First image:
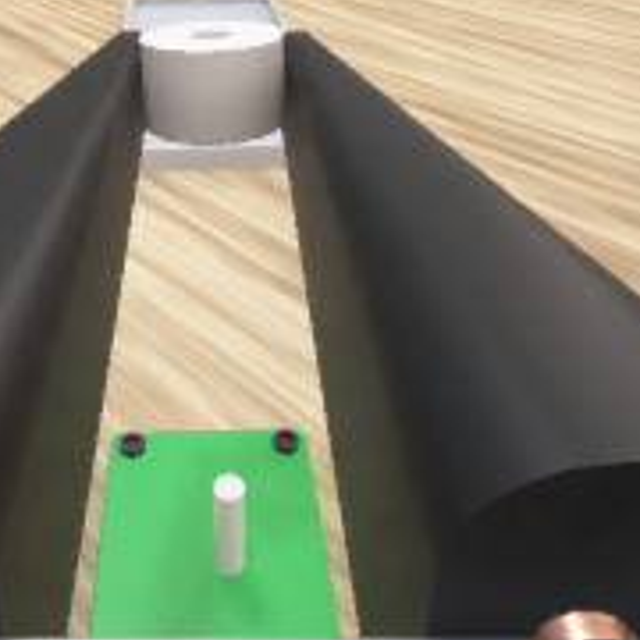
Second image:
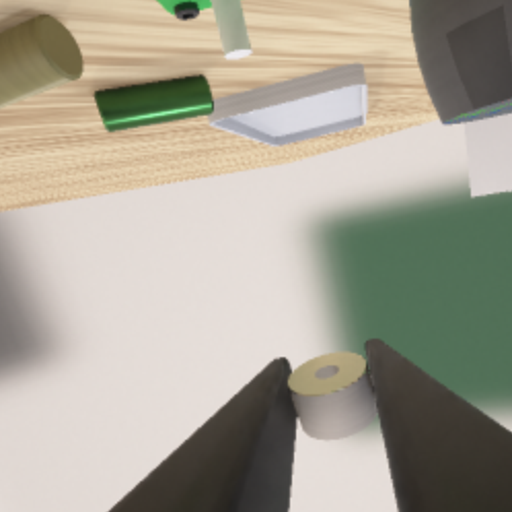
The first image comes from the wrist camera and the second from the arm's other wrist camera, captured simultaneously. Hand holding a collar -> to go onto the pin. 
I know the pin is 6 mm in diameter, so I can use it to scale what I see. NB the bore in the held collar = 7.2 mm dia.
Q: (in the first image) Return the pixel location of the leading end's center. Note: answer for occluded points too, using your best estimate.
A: (215, 122)

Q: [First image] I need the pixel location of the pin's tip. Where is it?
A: (229, 487)

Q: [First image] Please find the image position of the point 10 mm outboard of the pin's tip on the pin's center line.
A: (229, 448)

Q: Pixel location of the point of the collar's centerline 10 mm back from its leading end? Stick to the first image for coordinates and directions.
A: (212, 64)

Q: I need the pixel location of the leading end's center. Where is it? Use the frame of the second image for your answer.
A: (326, 372)

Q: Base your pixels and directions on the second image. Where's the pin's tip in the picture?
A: (238, 54)

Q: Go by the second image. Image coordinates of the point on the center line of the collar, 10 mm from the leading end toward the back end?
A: (335, 401)

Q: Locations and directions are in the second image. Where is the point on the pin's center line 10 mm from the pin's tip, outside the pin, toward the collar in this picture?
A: (250, 105)

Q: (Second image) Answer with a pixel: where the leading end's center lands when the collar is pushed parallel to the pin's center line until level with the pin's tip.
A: (253, 55)

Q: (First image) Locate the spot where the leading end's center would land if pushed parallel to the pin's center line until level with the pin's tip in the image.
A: (214, 472)

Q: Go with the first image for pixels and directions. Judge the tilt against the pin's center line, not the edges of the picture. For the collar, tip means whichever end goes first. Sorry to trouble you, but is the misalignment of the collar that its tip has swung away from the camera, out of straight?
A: No

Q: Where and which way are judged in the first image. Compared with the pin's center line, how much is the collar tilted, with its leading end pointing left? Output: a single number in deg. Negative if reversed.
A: -2

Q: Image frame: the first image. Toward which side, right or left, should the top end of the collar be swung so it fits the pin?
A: right

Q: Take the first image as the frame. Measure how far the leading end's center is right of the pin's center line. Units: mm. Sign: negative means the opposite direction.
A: -2.9

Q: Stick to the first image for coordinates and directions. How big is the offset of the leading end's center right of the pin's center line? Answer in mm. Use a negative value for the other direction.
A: -2.9

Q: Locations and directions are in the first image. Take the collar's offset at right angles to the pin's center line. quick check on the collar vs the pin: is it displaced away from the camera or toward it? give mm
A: away from the camera, 3.6 mm

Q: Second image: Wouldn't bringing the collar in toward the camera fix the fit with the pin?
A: Yes

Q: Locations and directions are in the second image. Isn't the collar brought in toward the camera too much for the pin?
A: No
